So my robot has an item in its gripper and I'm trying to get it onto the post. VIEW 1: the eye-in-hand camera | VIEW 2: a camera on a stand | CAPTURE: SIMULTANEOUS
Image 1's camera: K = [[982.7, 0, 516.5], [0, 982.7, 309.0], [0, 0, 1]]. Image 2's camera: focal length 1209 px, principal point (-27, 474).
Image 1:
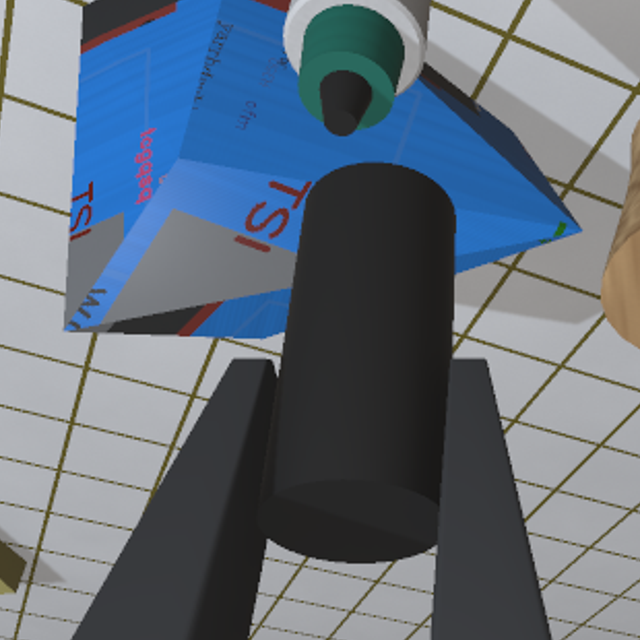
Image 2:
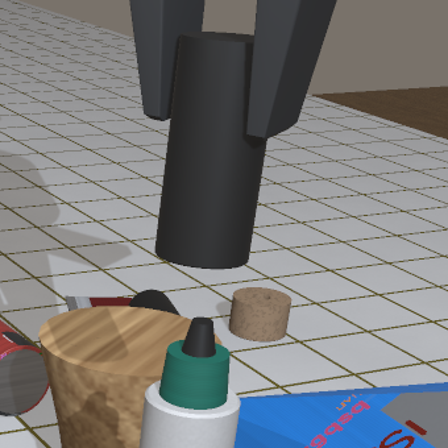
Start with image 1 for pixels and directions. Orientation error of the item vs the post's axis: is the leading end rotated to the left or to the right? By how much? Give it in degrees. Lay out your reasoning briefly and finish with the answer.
Leading end at (380, 215)
30 mm back along its center line: (362, 429)
If it were straight, that would be at (353, 419)
The difference has a component of 10.2 px to the right
At about 9.93 px/mm, that's 10.2 / 9.93 = 1.0 mm
Its back end leans asin(1.0 / 30) = 2° that way, so its leading end points to the left
Final answer: 2 degrees left
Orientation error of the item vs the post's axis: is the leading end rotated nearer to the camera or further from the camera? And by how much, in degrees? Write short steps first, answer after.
If it were straight, the item would be seen about 44° from end-on
It's seen about 47° from end-on
Its back end leans 47 - 44 = 3° further from the camera, so its leading end points nearer to the camera
Final answer: 3 degrees nearer
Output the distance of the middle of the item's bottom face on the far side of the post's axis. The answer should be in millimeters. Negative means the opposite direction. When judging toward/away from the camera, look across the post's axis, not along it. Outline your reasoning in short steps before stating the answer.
Image 1: leading end at (380, 215), post at (340, 123)
Image 2: leading end at (201, 256), post at (202, 320)
Let g be the gap along the axis, d the offset away from image 1's camera, and s the offset to the right in image 1
s ≈ 6.6 mm
In image 1 it looks 9.7 mm out along the axis: 0.63 g + 0.78 d - 0.03 s = 9.7
In image 2 it looks 12.3 mm out along the axis: 0.94 g + 0.26 d + 0.24 s = 12.3
Solving: g = 10.2 mm, d = 4.5 mm
Final answer: 4.5
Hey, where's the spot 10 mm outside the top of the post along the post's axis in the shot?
(330, 177)
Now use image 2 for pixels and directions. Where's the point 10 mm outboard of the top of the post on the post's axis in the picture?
(209, 271)
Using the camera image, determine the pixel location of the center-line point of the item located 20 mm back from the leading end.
(215, 152)
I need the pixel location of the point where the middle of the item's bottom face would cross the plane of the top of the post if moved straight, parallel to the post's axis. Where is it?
(194, 306)
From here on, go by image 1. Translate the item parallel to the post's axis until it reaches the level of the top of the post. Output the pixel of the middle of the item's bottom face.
(388, 160)
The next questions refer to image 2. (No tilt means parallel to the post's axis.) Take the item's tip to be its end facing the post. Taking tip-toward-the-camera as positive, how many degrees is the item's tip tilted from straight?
4 degrees
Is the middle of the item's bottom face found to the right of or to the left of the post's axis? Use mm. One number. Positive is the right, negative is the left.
-1.8
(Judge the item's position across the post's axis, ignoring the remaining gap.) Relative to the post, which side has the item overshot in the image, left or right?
Left
